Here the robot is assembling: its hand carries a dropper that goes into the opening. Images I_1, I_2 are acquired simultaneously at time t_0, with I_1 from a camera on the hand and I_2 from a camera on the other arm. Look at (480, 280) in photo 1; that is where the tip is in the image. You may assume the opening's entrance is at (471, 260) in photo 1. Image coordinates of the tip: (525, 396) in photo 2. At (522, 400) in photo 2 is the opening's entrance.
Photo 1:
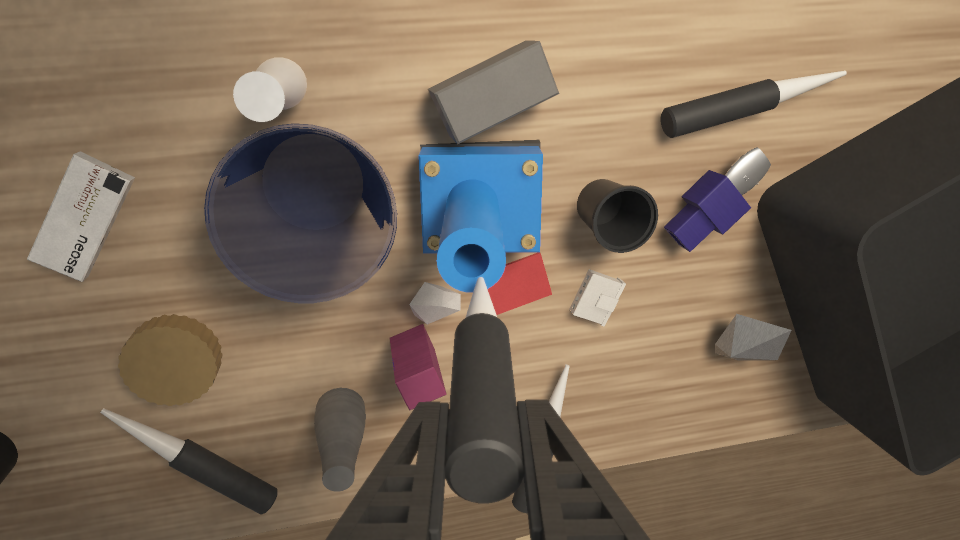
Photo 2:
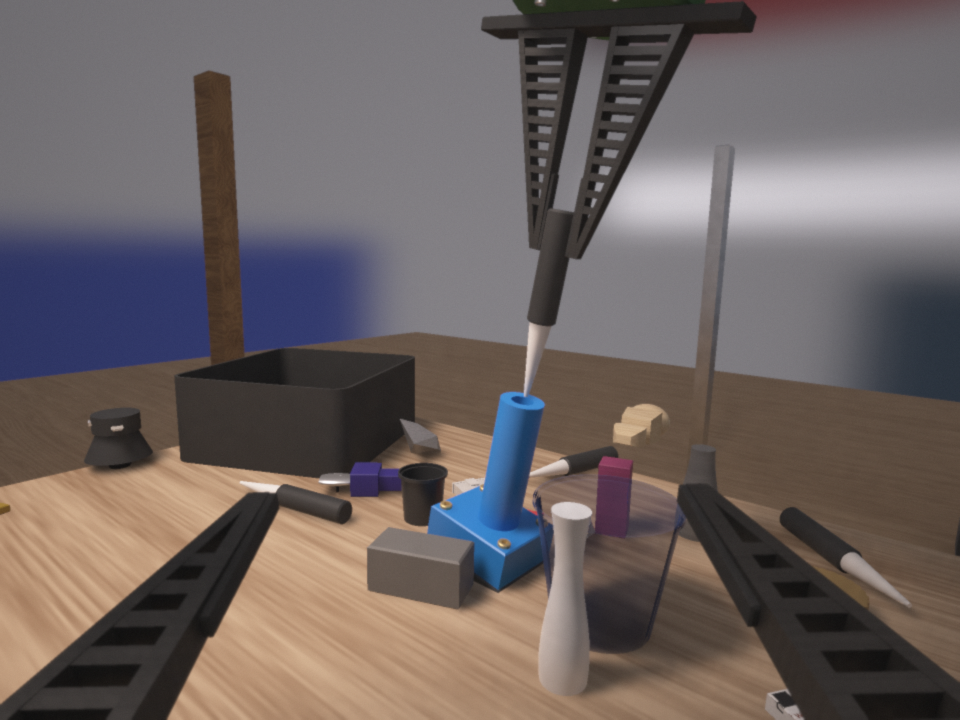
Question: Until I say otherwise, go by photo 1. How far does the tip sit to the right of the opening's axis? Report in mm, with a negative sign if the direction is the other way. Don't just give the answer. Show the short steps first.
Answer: Tip at (480, 280), opening at (471, 260)
Gap along the axis ≈ 0.1 mm
Pushed straight in, it lands at (480, 280)
Its miss has a component of 9.1 px to the right
Scale that way ≈ 3.1 px/mm
Offset = 9.1 / 3.1 = 2.9 mm
So: 2.9
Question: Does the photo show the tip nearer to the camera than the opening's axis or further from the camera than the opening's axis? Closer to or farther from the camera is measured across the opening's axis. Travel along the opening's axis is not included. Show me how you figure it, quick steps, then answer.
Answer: Photo 1: tip at (480, 280), opening at (471, 260)
Photo 2: tip at (525, 396), opening at (522, 400)
Let g be the gap along the axis, d the offset away from photo 1's camera, and s the offset to the right in photo 1
s ≈ 3.0 mm
In photo 1 it looks 6.2 mm out along the axis: 0.35 g + 0.94 d - 0.02 s = 6.2
In photo 2 it looks 2.6 mm out along the axis: 0.94 g + 0.28 d + 0.19 s = 2.6
Solving: g = 0.2 mm, d = 6.6 mm
So: further
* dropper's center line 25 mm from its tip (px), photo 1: (481, 313)
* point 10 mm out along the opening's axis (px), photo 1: (471, 272)
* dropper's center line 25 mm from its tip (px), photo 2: (535, 349)
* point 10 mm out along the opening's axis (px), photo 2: (526, 381)
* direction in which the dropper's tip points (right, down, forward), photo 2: [-0.16, 0.94, 0.29]
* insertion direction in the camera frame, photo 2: [-0.16, 0.94, 0.29]
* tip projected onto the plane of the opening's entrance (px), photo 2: (525, 396)
